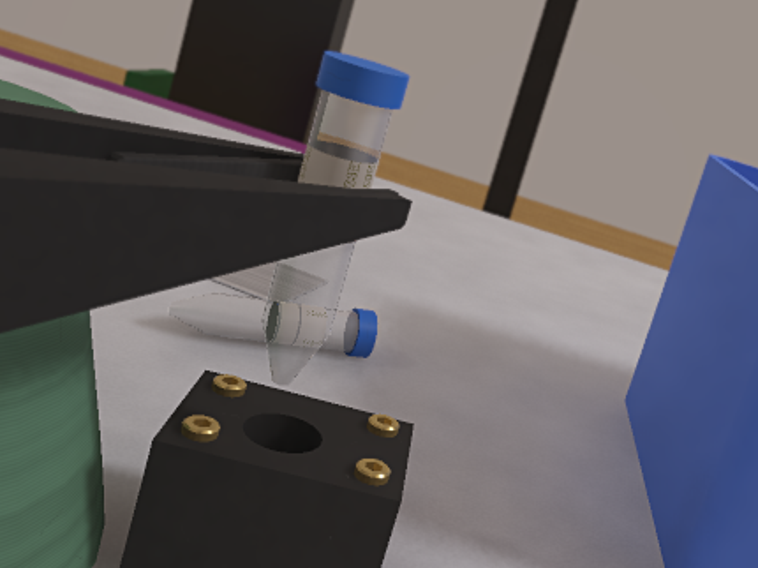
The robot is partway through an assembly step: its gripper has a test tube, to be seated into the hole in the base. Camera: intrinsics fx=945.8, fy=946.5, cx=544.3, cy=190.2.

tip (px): (281, 381)
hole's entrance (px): (283, 432)
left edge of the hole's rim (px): (243, 424)
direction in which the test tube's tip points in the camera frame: [-0.29, 0.94, 0.17]
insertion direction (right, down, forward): [-0.30, 0.94, 0.16]
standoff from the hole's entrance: 10 mm
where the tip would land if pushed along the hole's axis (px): (265, 439)
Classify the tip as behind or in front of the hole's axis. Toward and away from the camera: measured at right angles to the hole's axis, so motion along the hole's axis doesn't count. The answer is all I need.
in front
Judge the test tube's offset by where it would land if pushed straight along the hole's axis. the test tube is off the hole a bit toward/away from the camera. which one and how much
toward, 4 mm
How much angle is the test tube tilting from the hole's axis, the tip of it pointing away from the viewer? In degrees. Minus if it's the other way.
0.5
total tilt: 0.6 deg
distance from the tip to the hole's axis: 4 mm
